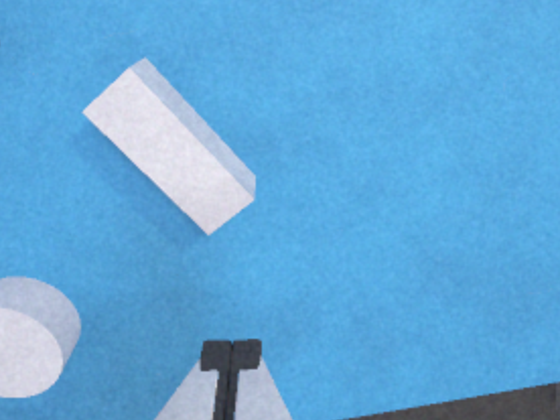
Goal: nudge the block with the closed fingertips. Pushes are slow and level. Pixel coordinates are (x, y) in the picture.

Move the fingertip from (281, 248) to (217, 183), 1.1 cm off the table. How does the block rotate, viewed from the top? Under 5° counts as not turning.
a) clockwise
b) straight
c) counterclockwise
b
